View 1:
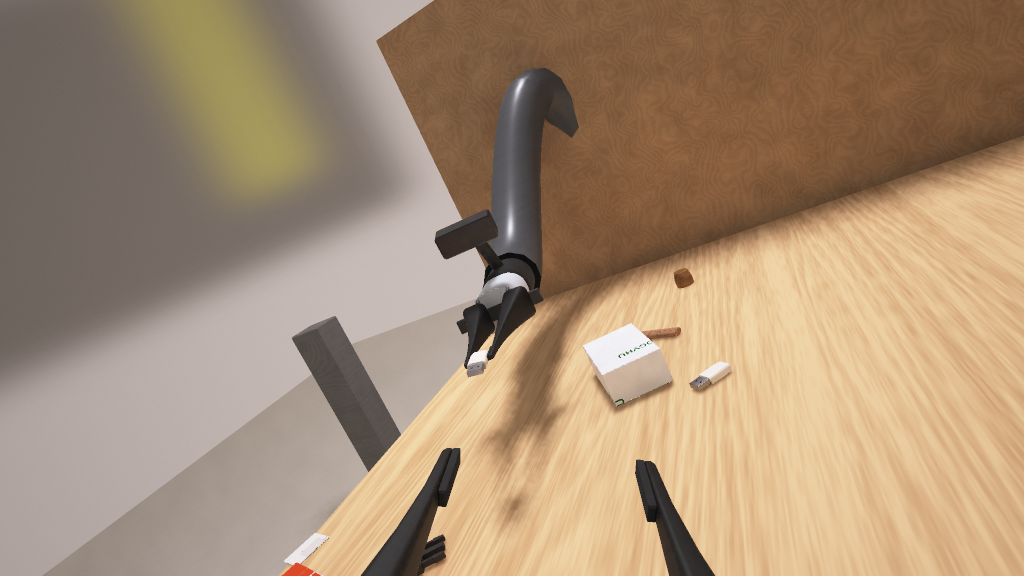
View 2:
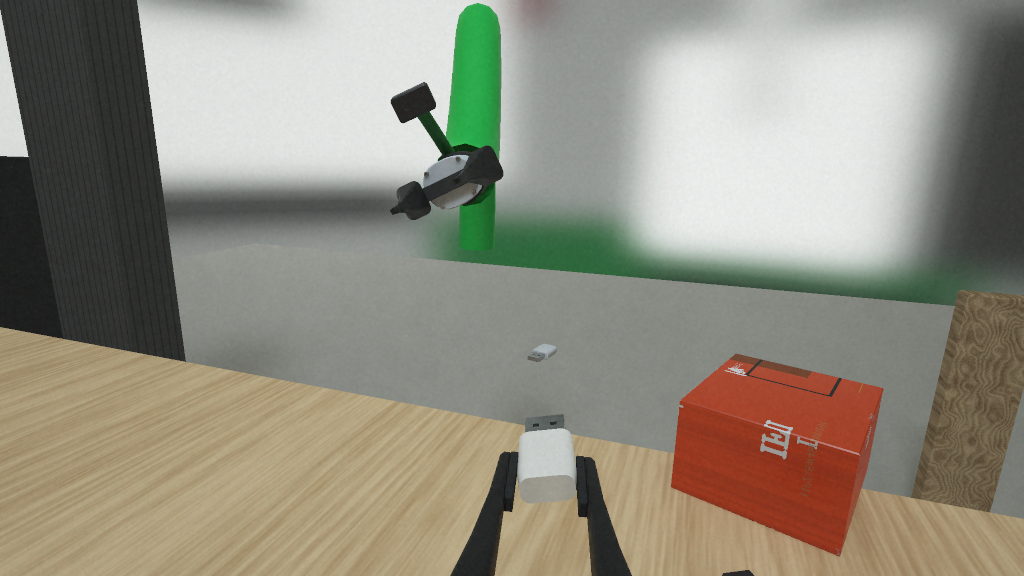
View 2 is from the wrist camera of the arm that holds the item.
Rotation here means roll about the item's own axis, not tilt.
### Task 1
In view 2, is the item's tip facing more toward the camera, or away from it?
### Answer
Away
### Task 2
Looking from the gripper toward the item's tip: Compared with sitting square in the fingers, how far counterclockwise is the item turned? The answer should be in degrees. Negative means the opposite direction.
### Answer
8.9
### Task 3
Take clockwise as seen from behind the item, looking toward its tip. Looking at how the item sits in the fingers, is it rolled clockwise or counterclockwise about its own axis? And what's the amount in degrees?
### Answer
Counterclockwise, 8.9°
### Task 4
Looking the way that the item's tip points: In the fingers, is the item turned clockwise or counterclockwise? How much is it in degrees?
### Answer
Counterclockwise, 8.9°
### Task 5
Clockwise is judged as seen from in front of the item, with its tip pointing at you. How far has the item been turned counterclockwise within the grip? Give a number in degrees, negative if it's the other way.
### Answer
-8.9
